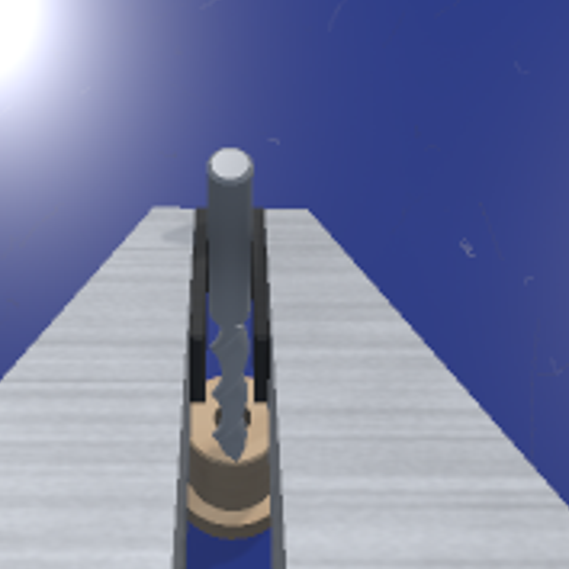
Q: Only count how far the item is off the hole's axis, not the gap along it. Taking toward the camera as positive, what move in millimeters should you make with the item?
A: -4.6 mm
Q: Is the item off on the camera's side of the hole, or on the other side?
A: the camera's side
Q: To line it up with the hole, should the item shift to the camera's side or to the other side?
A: the other side
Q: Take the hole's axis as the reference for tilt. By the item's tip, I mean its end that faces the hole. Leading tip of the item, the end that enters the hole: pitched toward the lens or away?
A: Toward the lens
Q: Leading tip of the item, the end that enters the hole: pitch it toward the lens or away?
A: Away
